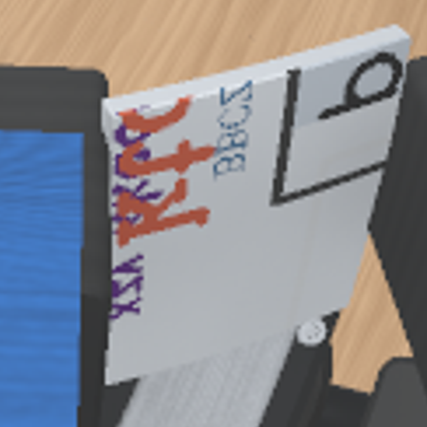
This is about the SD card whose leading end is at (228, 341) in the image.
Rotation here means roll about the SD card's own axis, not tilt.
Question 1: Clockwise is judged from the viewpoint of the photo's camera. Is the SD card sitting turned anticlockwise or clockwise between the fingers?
Anticlockwise
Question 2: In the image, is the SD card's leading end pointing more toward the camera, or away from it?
Away
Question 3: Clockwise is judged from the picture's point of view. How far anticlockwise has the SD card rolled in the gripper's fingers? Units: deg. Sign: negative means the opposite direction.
+18
